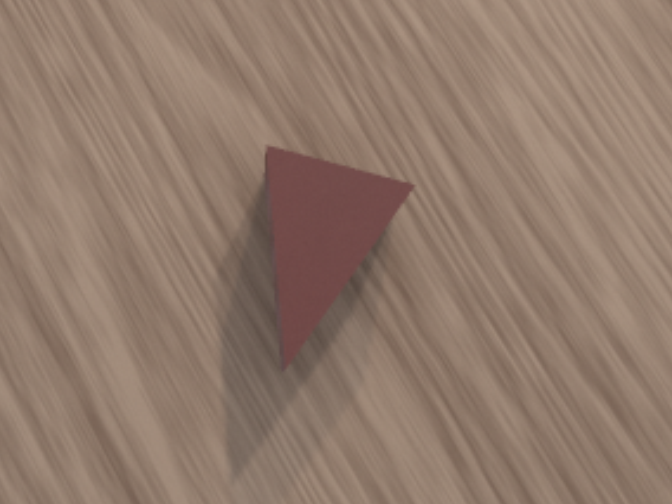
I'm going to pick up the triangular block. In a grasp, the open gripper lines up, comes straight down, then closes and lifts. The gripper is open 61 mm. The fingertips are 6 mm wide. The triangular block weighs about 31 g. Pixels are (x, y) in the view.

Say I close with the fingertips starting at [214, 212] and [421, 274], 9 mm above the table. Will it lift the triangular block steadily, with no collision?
Yes
